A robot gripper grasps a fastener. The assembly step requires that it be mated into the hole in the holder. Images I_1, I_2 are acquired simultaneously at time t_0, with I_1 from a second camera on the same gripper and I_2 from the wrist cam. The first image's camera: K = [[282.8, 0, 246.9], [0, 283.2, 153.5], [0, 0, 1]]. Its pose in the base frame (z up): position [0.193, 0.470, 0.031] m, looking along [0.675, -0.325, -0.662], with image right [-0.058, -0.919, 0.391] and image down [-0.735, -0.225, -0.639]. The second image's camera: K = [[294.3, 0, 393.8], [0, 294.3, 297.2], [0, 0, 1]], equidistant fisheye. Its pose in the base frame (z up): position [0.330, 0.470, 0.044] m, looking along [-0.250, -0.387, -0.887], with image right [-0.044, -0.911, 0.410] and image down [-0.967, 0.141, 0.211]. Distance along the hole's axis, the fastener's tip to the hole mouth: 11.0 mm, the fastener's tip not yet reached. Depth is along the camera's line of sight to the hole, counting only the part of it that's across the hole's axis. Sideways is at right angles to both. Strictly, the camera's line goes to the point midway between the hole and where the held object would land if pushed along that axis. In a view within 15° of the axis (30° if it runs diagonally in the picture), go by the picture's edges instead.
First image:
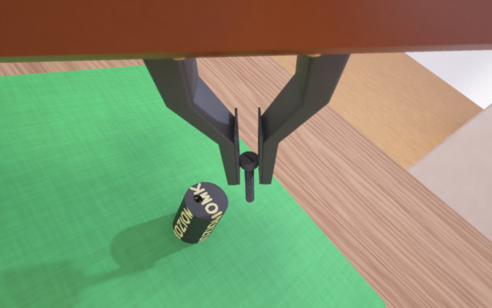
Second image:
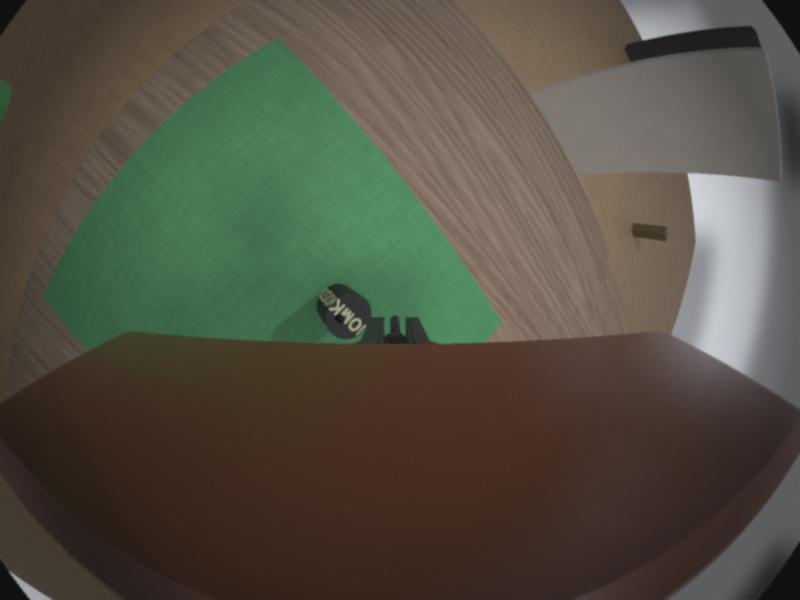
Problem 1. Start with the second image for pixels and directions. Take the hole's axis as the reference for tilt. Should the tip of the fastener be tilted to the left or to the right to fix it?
The tip should be tilted to the left.
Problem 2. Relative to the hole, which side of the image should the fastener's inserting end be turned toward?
Left
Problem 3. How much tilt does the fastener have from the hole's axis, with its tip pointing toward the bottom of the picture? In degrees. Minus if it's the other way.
-0.5
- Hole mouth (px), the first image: [197, 198]
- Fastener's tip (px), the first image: [249, 199]
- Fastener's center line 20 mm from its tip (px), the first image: [249, 176]
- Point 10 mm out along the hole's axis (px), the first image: [203, 188]
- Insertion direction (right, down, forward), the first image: [-0.39, 0.64, 0.66]
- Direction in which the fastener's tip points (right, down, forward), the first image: [0.02, 0.68, 0.73]
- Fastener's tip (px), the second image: [394, 319]
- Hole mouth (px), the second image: [339, 318]
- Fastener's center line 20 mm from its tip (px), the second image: [395, 333]
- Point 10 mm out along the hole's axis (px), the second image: [344, 324]
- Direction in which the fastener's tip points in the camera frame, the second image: [0.00, -0.24, 0.97]
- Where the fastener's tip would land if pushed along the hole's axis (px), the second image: [386, 313]
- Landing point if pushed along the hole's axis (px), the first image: [242, 209]
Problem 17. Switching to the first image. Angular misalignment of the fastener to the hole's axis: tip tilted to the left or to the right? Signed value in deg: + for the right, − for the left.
21.8
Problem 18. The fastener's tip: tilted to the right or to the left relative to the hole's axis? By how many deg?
21.8° right
